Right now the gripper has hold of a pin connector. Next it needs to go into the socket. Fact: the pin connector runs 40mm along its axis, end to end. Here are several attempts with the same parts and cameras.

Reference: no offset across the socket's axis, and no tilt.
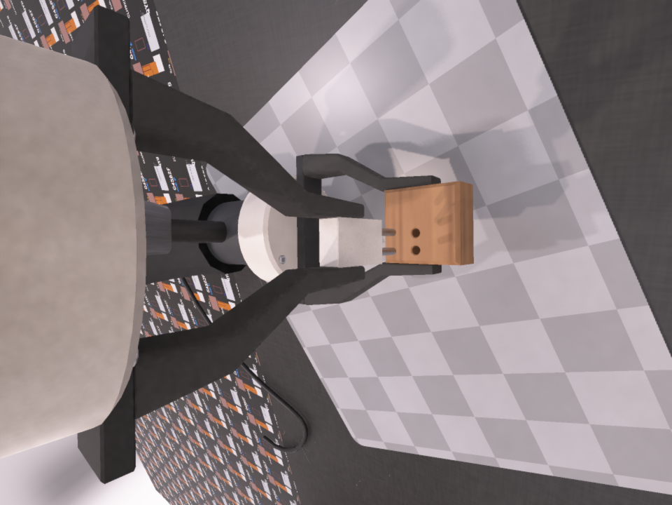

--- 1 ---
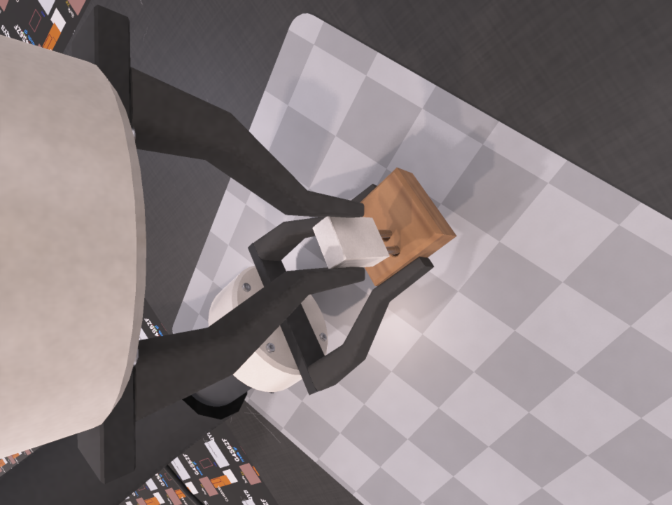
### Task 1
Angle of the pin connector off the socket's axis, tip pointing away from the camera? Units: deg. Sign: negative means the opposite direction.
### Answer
-3
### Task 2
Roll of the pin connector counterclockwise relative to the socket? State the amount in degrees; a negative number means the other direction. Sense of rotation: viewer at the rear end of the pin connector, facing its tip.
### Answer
-8
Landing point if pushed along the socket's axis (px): (393, 241)
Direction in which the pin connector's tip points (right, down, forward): [0.68, -0.01, 0.74]

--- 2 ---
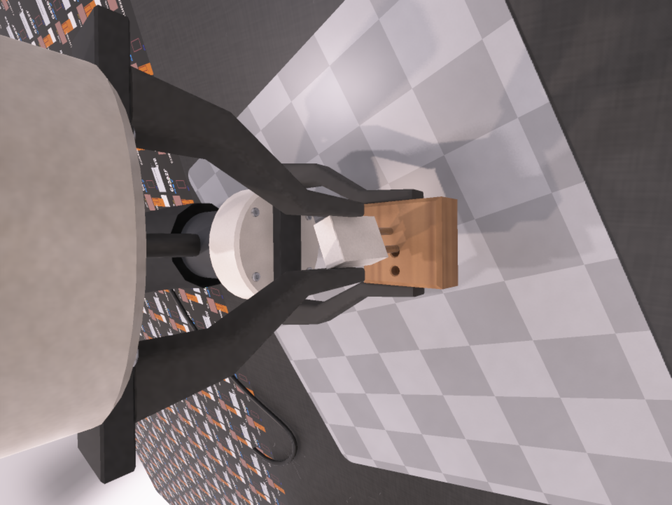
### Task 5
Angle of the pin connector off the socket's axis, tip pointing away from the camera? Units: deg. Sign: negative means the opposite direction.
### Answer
0
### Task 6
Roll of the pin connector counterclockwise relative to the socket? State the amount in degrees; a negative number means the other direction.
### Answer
21
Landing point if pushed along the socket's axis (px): (393, 239)
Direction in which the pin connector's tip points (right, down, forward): [0.68, -0.03, 0.73]

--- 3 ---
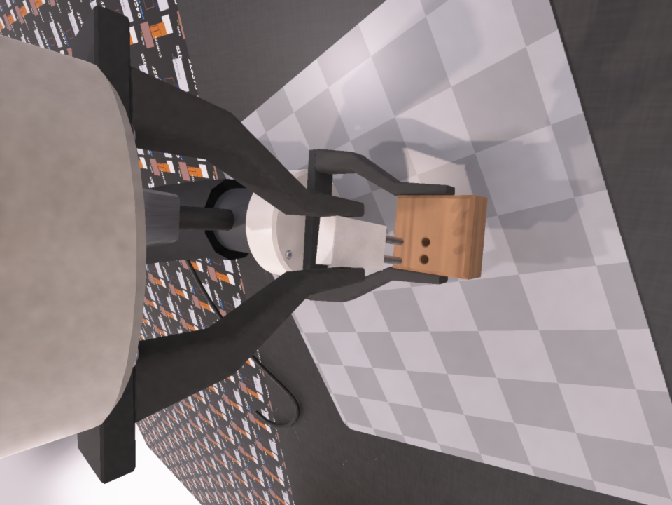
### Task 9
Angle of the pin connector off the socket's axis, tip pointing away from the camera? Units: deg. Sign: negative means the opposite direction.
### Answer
-7
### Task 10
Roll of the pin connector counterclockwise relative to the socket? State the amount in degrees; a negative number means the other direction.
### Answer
4
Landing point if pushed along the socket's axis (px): (425, 250)
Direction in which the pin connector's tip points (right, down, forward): [0.76, 0.11, 0.64]

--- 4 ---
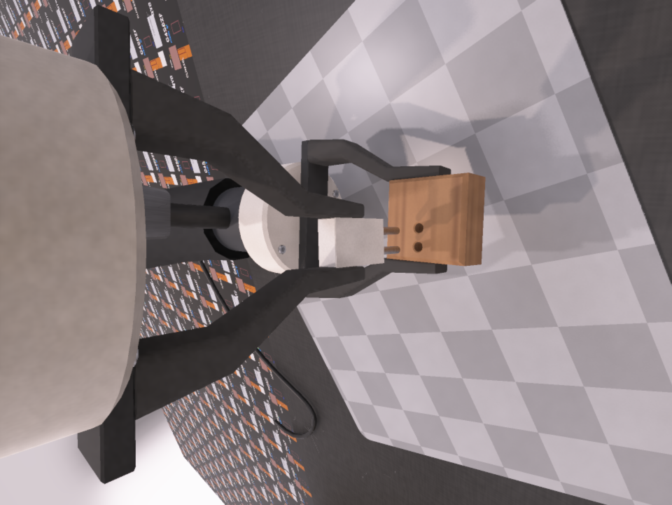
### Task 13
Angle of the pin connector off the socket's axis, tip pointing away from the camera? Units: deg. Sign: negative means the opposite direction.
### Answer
1
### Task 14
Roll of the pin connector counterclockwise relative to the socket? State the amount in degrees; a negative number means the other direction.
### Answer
3
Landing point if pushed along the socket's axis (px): (408, 240)
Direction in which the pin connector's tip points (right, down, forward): [0.73, -0.03, 0.68]

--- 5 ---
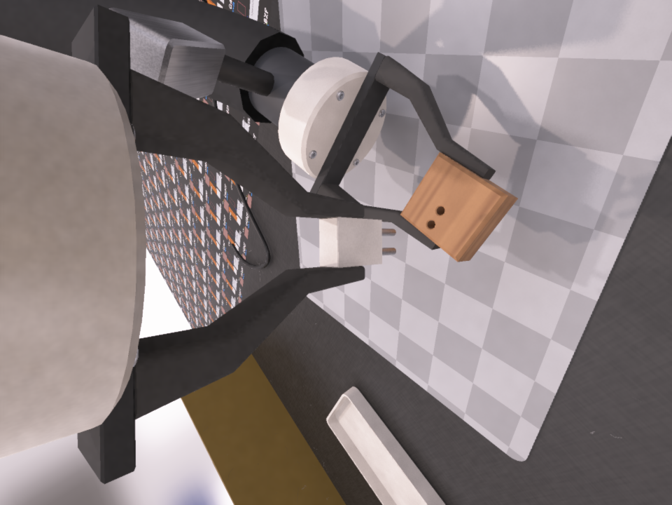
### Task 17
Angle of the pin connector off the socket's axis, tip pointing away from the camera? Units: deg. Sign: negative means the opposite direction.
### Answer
0
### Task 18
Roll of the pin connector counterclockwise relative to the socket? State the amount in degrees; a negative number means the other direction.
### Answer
38
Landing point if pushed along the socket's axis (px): (426, 241)
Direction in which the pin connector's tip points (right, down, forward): [0.68, -0.01, 0.74]

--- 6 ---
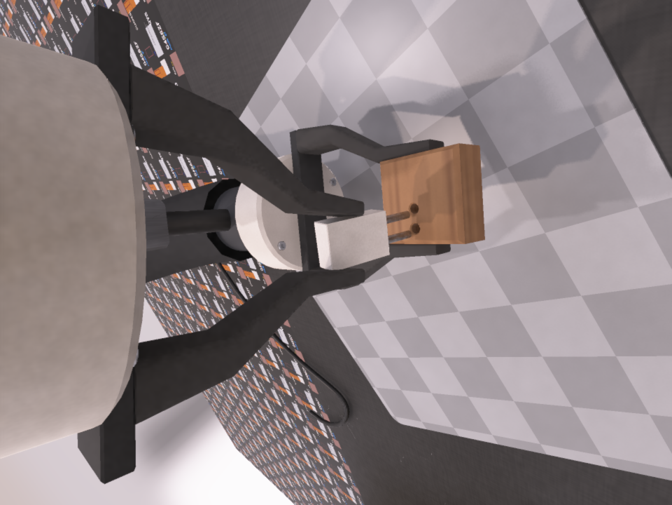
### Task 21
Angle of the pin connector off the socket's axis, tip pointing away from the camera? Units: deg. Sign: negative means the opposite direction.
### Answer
-9
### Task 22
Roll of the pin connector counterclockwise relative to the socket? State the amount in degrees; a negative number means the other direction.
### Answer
-6
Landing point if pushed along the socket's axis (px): (410, 224)
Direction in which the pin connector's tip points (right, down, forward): [0.85, -0.22, 0.48]

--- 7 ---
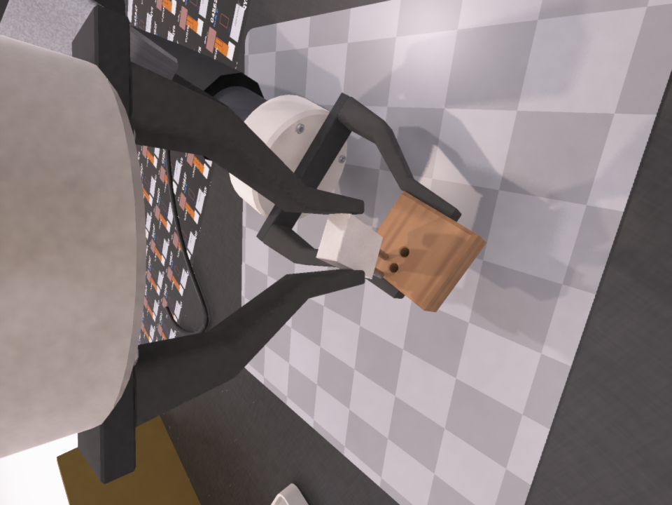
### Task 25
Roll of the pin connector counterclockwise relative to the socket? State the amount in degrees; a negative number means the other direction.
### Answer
25
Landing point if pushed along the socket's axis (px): (384, 266)
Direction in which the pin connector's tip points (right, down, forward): [0.54, 0.31, 0.78]
